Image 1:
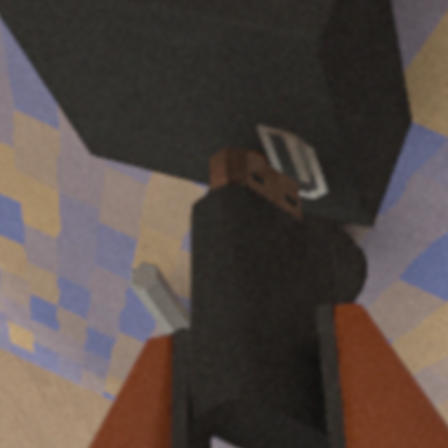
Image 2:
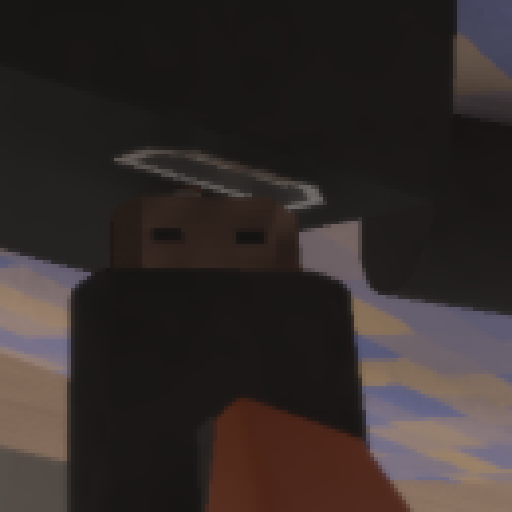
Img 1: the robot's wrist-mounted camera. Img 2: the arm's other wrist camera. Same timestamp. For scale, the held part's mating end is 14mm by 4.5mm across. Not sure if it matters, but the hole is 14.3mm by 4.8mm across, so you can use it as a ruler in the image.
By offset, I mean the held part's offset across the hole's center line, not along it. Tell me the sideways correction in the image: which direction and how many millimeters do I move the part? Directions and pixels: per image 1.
Right, 4 mm
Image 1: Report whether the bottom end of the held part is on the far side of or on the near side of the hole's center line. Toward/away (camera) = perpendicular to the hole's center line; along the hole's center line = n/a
Far side
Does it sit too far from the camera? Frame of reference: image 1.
Yes.
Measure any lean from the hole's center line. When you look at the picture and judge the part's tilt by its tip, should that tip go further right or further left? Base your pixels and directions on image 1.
The tip should go further right.
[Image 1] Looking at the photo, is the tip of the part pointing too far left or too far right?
It's pointing too far left.
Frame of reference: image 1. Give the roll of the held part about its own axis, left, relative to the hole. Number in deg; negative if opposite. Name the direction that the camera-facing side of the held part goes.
+33.4
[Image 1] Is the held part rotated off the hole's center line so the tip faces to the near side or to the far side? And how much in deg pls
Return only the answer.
Far side, 20.7 degrees
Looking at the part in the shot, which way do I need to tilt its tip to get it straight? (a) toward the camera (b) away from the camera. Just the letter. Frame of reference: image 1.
a
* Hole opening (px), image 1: (295, 165)
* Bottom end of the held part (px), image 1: (260, 173)
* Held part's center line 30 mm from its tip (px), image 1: (271, 376)
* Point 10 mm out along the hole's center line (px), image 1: (266, 231)
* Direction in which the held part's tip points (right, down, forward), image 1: [-0.01, -0.69, 0.72]
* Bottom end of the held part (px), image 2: (204, 214)
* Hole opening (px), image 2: (230, 177)
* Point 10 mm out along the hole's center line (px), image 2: (217, 310)
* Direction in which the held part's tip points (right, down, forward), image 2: [-0.01, -0.69, 0.72]
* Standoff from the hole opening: 2 mm
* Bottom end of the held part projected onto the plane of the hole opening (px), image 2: (206, 191)
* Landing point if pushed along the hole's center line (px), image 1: (265, 162)
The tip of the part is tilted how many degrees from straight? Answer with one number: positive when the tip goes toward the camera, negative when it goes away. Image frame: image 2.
-27.8°
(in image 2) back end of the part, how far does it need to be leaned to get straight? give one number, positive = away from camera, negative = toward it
+27.8°
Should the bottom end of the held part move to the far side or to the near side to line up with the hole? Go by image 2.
Near side
